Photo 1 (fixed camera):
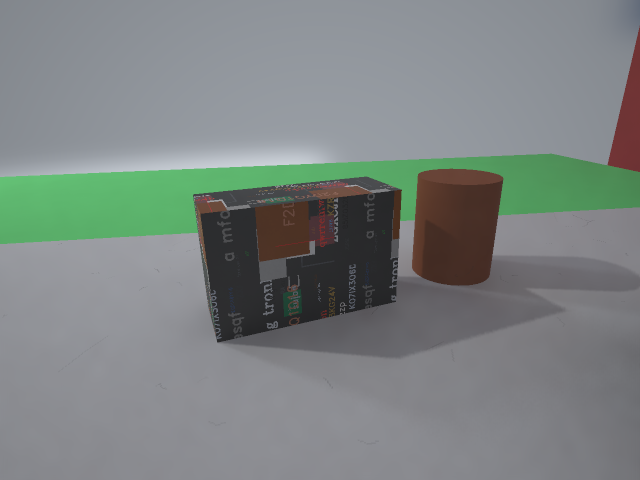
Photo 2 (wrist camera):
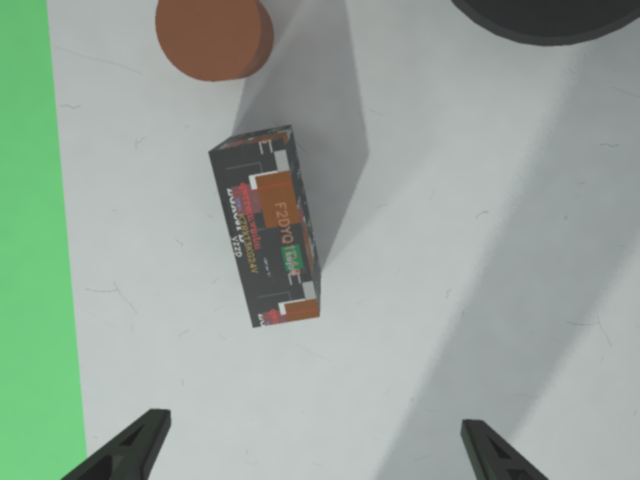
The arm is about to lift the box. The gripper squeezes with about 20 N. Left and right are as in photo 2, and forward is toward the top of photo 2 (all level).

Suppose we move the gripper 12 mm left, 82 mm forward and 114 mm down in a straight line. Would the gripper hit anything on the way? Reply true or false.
true
